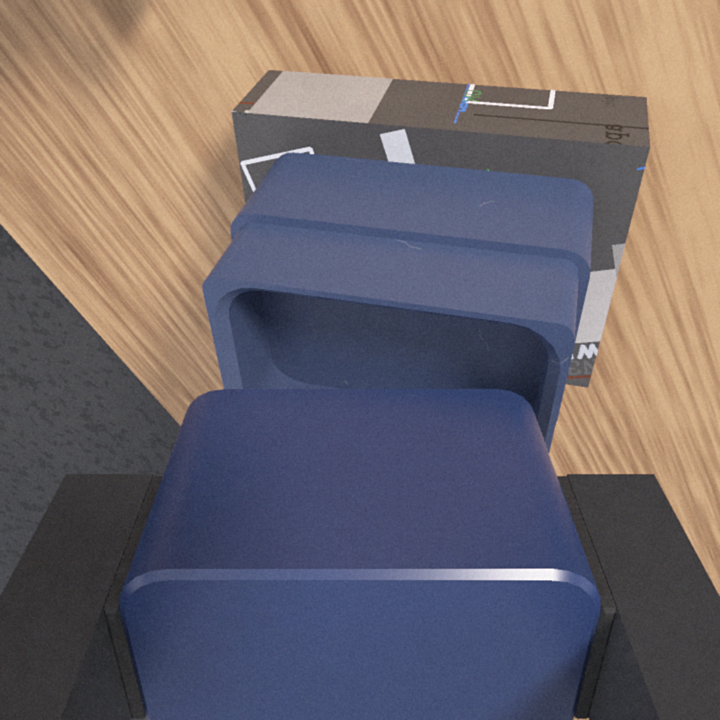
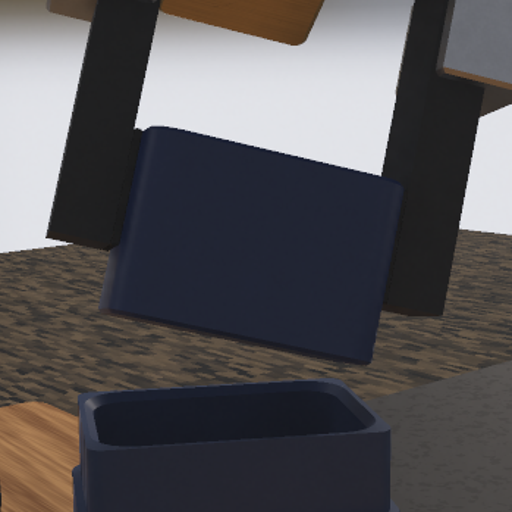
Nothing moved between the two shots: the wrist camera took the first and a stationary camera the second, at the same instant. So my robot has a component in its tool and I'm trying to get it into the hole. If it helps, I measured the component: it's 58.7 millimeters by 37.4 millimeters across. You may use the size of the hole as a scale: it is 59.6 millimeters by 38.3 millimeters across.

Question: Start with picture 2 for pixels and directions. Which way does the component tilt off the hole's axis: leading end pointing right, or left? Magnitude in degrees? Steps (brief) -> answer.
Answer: Leading end at (229, 338)
30 mm back along its center line: (255, 208)
If it were straight, that would be at (227, 205)
The difference has a component of 28.4 px right
At about 4.48 px/mm, that's 28.4 / 4.48 = 6.3 mm
Its back end leans asin(6.3 / 30) = 12° that way, so its leading end points left
So: 12 degrees left
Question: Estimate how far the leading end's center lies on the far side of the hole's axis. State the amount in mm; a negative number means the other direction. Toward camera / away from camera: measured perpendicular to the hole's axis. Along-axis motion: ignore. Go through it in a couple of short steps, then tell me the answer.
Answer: Picture 2: leading end at (229, 338), hole at (225, 410)
Picture 1: leading end at (359, 475), hole at (379, 392)
Let g be the gap along the axis, d the offset away from picture 2's camera, and s the offset to the right in picture 2
s ≈ 1.1 mm
In picture 2 it looks 15.9 mm out along the axis: 0.96 g + 0.29 d = 15.9
In picture 1 it looks 15.0 mm out along the axis: 0.73 g - 0.68 d - 0.04 s = 15.0
Solving: g = 17.6 mm, d = -3.3 mm
So: -3.3
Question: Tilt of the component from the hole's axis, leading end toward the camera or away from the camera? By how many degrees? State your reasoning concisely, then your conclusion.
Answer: If it were straight, the component would be seen about 77° from end-on
It's seen about 91° from end-on
Its back end leans 91 - 77 = 14° away from the camera, so its leading end points toward the camera
So: 14 degrees toward
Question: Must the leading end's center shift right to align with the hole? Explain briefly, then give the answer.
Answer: Leading end at (229, 338), hole at (225, 410)
Gap along the axis ≈ 17.6 mm
Pushed straight in, it lands at (230, 414)
Its miss has a component of 5.0 px right
Scale that way ≈ 4.37 px/mm
Offset = 5.0 / 4.37 = 1.1 mm
So: no
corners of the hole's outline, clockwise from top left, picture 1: (218, 291), (554, 338), (525, 483), (246, 432)
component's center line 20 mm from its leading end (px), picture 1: (359, 559)
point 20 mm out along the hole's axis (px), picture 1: (352, 472)
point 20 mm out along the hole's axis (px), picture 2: (224, 325)
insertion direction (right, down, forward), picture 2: [0.02, 0.99, 0.17]
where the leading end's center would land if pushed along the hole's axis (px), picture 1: (382, 404)
